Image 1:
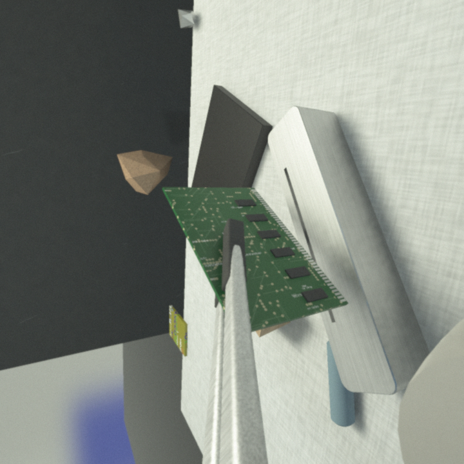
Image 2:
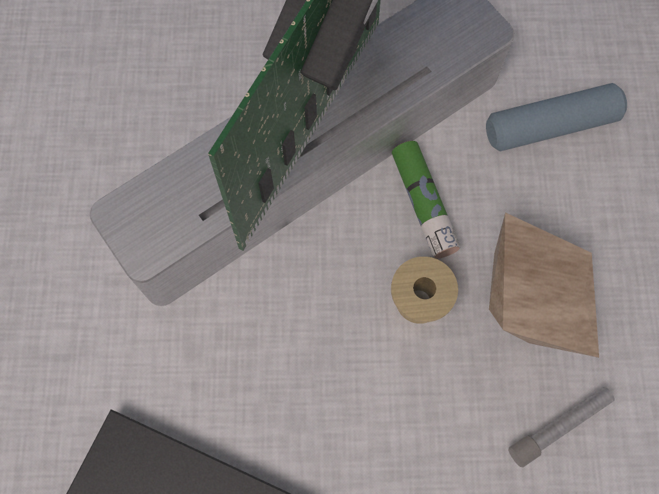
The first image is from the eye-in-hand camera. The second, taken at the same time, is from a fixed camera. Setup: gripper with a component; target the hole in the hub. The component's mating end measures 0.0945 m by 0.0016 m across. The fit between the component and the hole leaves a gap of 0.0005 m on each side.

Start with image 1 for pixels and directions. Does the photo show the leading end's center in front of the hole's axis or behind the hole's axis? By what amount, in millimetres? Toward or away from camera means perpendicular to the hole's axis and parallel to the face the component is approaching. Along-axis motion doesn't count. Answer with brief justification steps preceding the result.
Image 1: leading end at (293, 237), hole at (307, 239)
Image 2: leading end at (312, 130), hole at (318, 141)
Let g be the gap along the axis, d the offset away from image 1's camera, and s the offset downward in image 1
s ≈ -2.1 mm
In image 1 it looks 7.6 mm out along the axis: 0.74 g + 0.68 d + 0.01 s = 7.6
In image 2 it looks 3.6 mm out along the axis: 0.44 g - 0.86 d + 0.27 s = 3.6
Solving: g = 10.0 mm, d = 0.3 mm
Answer: behind, 0.3 mm
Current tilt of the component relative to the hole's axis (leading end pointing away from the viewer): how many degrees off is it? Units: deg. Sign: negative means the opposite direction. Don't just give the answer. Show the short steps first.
If it were straight, the component would be seen about 50° from end-on
It's seen about 47° from end-on
Its tail end leans 50 - 47 = 3° toward the viewer, so its leading end points away from the viewer
Answer: 3
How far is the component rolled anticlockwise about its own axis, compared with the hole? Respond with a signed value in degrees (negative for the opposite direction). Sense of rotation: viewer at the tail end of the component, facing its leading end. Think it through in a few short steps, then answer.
Across its leading end, its midline runs from (255, 191) to (344, 299)
Matched to the hole, that would run from (271, 168) to (318, 316)
So it's rolled about 27° anticlockwise
Answer: 27
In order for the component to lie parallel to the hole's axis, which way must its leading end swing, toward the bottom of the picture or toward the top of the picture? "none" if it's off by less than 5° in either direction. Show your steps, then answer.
Leading end at (293, 237)
50 mm back along its center line: (216, 244)
If it were straight, that would be at (214, 244)
The difference has a component of 0.9 px toward the bottom of the picture
At about 2.04 px/mm, that's 0.9 / 2.04 = 0.4 mm
Its tail end leans asin(0.4 / 50) = 0° that way
Answer: none
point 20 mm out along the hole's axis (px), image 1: (280, 242)
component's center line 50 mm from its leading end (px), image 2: (307, 36)
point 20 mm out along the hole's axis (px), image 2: (318, 112)
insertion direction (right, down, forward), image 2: [0.00, 0.31, 0.95]
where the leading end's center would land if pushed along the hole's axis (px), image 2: (313, 143)
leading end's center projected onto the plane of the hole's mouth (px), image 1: (306, 235)
